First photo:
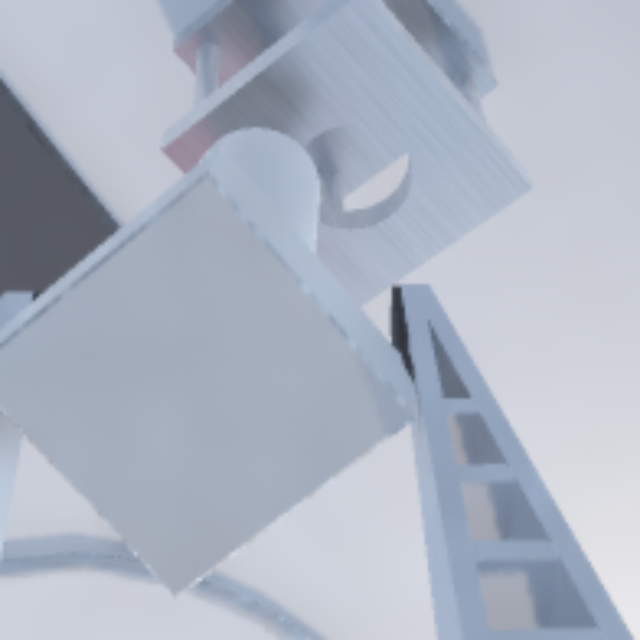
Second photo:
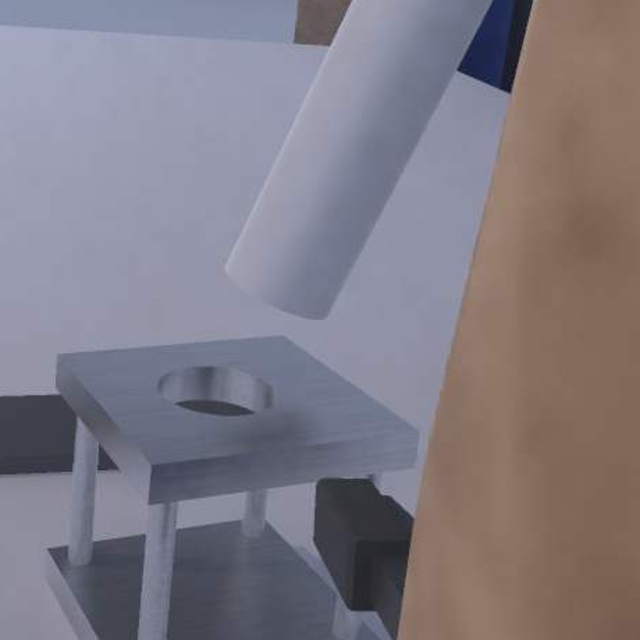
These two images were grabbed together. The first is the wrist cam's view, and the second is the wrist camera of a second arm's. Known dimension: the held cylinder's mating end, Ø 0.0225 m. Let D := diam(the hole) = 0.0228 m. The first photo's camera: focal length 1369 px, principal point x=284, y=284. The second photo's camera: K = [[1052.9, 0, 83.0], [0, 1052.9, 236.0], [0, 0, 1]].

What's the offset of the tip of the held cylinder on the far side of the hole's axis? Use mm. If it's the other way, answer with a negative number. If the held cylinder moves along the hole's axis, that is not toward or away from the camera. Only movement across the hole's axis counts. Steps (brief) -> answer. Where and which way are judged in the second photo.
The second photo: leading end at x=276, y=290, hole at x=216, y=389
The first photo: leading end at x=256, y=191, hole at x=352, y=178
Let g be the gap along the axis, d the offset away from the second photo's camera, and s the offset to the right in the second photo
s ≈ 9.5 mm
In the second photo it looks 21.0 mm out along the axis: 0.92 g + 0.4 d - 0.01 s = 21.0
In the first photo it looks -17.1 mm across the axis (right is positive): -1.0 d - 0.04 s = -17.1
Solving: g = 15.7 mm, d = 16.7 mm
So: +16.7
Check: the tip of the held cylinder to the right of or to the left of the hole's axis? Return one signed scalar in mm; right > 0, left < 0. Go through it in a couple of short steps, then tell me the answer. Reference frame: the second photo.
Leading end at x=276, y=290, hole at x=216, y=389
Gap along the axis ≈ 15.8 mm
Pushed straight in, it lands at x=268, y=363
Its miss has a component of 48.6 px right
Scale that way ≈ 5.14 px/mm
Offset = 48.6 / 5.14 = 9.5 mm
So: +9.5
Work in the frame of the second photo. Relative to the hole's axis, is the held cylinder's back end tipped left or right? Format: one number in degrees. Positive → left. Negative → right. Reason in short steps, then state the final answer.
Leading end at x=276, y=290
50 mm back along its center line: x=392, y=58
If it were straight, that would be at x=304, y=37
The difference has a component of 89.7 px right
At about 5.49 px/mm, that's 89.7 / 5.49 = 16.3 mm
Its back end leans asin(16.3 / 50) = 19° that way, so its leading end points left
So: -19
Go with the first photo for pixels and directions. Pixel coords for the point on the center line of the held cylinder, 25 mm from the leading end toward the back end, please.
x=246, y=221
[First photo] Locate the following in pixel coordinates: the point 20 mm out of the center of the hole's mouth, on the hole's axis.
x=359, y=233
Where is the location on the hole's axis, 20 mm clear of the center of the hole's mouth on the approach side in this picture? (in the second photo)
x=226, y=290
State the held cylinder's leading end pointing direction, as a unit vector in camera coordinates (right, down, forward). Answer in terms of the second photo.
[-0.37, 0.88, 0.30]
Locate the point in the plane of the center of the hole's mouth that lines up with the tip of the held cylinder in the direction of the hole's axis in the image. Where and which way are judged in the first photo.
x=256, y=148
